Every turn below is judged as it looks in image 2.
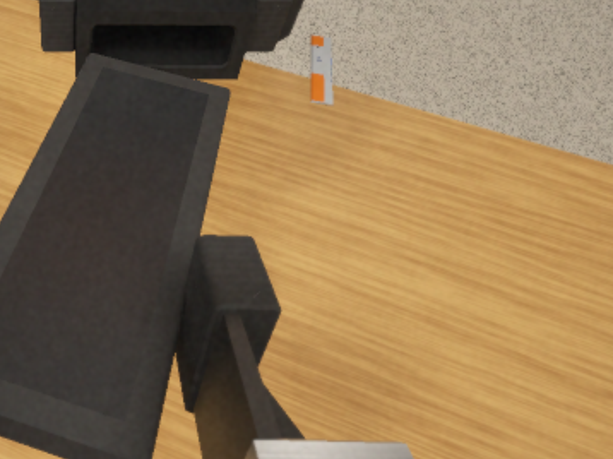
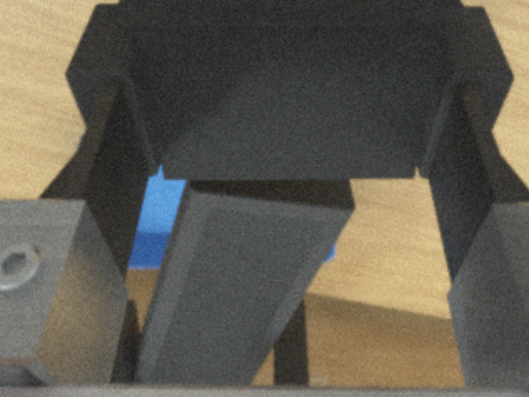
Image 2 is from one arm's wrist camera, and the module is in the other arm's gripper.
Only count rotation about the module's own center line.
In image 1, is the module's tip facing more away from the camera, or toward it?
Away

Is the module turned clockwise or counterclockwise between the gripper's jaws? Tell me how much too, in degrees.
4 degrees counterclockwise
